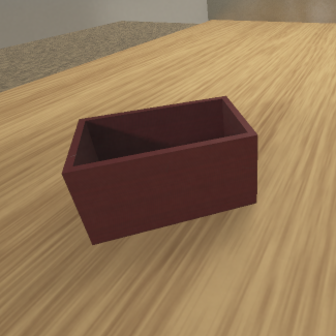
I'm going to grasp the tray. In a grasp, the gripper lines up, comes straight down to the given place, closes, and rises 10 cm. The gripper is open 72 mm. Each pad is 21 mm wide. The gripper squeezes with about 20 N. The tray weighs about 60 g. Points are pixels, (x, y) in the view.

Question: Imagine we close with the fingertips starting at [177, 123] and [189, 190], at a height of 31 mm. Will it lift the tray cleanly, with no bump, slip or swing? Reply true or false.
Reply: true
